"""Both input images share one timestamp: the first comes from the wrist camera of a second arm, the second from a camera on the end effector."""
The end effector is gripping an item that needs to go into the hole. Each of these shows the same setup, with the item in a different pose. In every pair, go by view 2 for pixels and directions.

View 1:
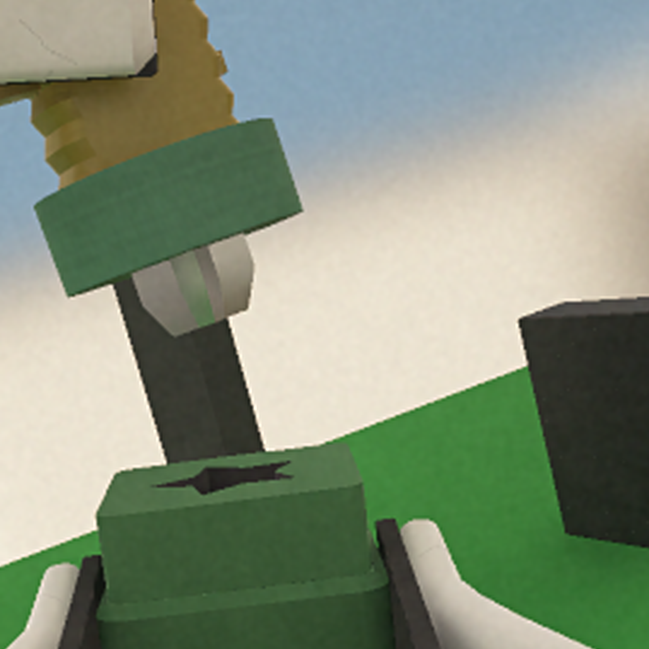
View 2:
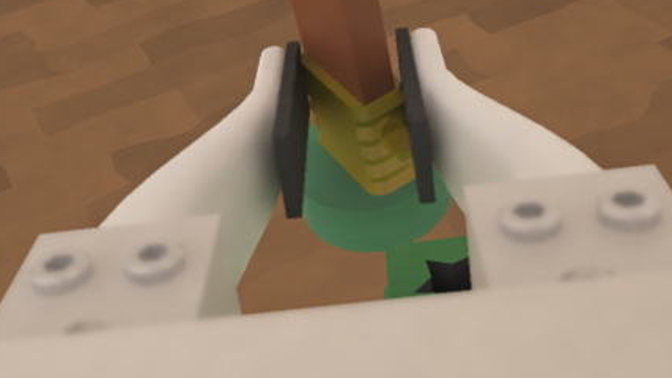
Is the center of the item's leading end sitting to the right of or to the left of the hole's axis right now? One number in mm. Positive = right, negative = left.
-12

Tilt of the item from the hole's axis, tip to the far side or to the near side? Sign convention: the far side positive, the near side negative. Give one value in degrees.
12
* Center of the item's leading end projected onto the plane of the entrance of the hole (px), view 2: [393, 287]

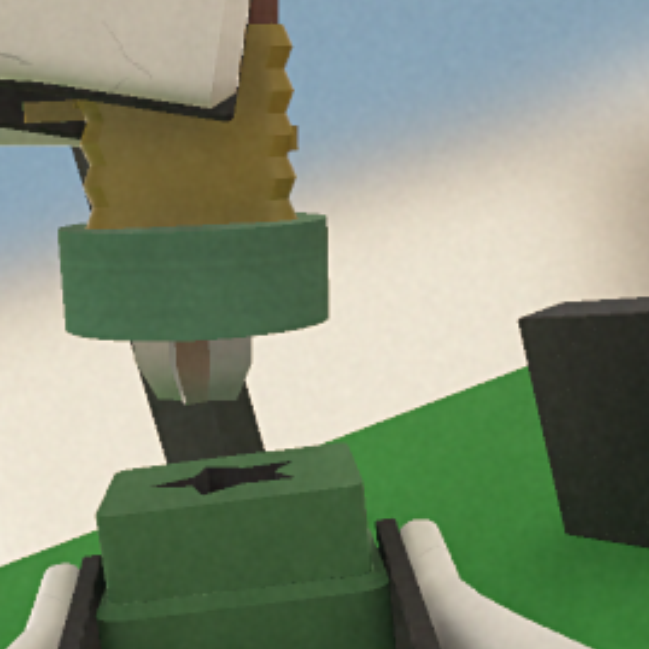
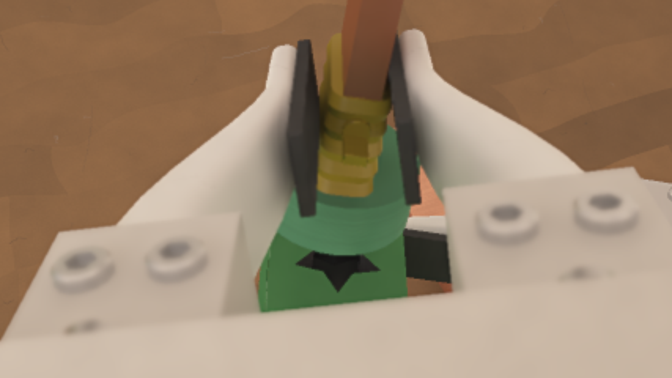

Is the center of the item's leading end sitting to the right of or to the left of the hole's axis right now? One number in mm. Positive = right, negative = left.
-3

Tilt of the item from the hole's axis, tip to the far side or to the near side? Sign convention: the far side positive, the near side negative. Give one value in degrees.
-5
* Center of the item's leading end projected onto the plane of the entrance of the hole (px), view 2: [321, 263]
